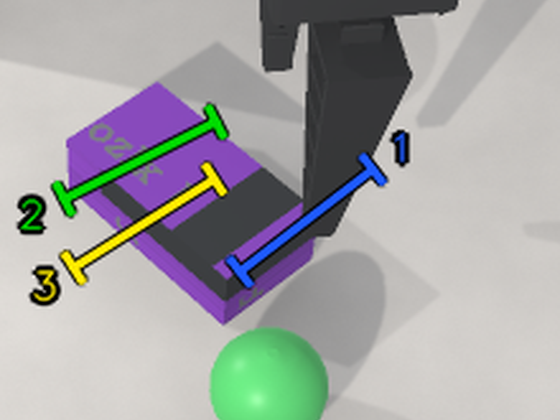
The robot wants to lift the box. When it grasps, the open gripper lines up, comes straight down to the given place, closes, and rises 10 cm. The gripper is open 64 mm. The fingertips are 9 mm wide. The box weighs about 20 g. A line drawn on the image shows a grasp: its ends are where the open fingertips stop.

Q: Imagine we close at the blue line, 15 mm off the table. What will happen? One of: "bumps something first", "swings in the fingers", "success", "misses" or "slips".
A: bumps something first
